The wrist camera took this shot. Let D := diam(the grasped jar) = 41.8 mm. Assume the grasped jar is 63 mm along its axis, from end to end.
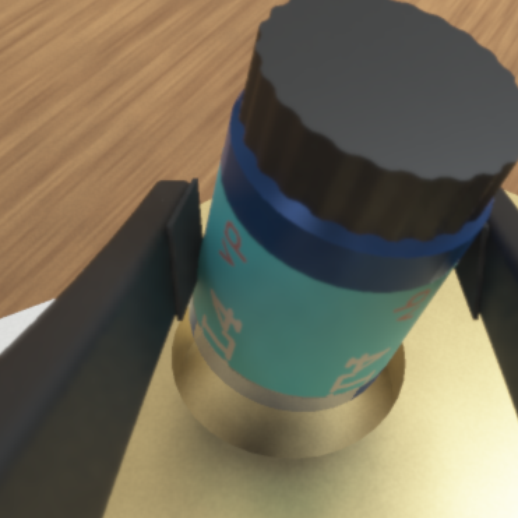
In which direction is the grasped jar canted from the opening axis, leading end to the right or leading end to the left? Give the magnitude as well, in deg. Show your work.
Leading end at (291, 319)
50 mm back along its center line: (368, 144)
If it were straight, that would be at (315, 117)
The difference has a component of 55.3 px to the right
At about 6.56 px/mm, that's 55.3 / 6.56 = 8.4 mm
Its back end leans asin(8.4 / 50) = 10° that way, so its leading end points to the left
Answer: Left, 10°
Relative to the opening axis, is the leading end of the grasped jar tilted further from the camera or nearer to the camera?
Further
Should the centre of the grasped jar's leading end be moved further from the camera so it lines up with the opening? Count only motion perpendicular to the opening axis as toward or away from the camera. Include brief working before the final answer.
Leading end at (291, 319), opening at (291, 347)
Gap along the axis ≈ 11.9 mm
Pushed straight in, it lands at (287, 353)
Its miss has a component of 6.1 px nearer to the camera
Scale that way ≈ 3.8 px/mm
Offset = 6.1 / 3.8 = 1.6 mm
Answer: Yes
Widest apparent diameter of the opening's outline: 234 px
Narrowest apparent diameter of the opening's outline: 195 px
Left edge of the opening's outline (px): (174, 335)
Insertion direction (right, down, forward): [-0.13, 0.73, 0.67]
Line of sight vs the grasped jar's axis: 35°
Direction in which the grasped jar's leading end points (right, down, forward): [-0.29, 0.64, 0.71]
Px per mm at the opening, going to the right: 4.6
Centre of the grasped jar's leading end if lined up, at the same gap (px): (295, 313)
